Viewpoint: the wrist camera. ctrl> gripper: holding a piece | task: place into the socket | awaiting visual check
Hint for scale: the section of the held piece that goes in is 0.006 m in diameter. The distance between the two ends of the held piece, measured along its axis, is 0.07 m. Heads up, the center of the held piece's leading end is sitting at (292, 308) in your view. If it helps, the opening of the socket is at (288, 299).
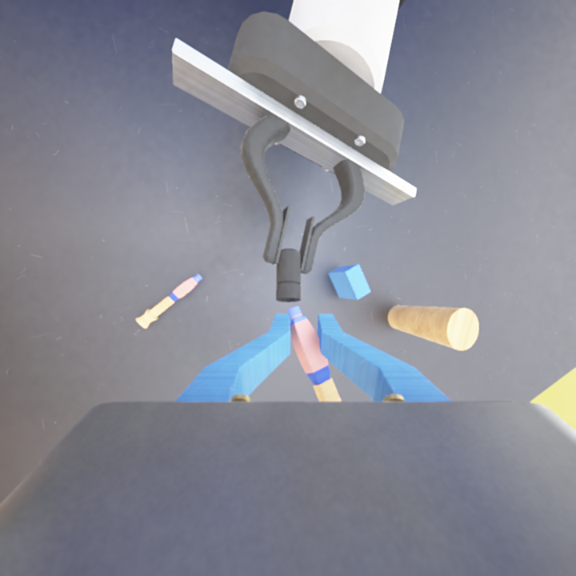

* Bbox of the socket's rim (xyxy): [281, 298, 295, 301]
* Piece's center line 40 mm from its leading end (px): (326, 391)
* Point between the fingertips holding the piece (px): (303, 324)
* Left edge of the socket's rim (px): (281, 299)
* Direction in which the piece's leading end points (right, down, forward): [-0.37, -0.91, 0.20]
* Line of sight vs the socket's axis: 79°
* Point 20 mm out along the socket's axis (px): (288, 343)
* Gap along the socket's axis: 3.8 mm
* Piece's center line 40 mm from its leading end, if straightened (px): (292, 399)

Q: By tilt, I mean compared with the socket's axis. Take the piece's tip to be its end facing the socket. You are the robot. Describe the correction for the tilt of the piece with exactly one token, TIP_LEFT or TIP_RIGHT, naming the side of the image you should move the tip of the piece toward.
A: TIP_RIGHT

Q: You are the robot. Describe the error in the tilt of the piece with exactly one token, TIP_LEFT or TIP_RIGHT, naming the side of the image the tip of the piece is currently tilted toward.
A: TIP_LEFT

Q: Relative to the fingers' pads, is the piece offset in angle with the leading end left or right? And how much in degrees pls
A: Left, 22°

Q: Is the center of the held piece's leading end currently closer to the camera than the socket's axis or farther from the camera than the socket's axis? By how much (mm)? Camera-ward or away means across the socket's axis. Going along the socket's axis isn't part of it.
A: Can't tell exactly from this view: probably between 4.0 mm closer and 7.0 mm farther. A closer look or another angle would help.
